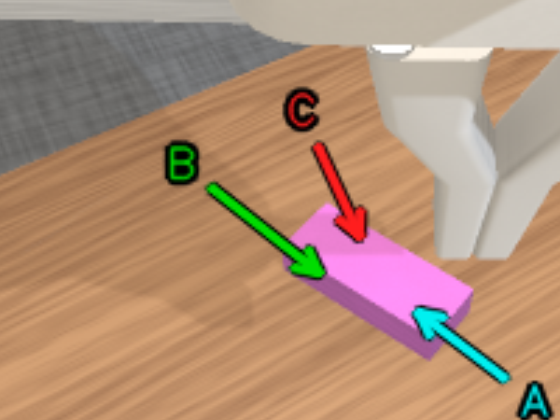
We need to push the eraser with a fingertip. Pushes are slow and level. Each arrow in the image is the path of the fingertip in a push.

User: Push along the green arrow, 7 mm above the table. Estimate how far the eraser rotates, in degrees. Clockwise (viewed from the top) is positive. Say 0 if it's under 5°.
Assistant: -16
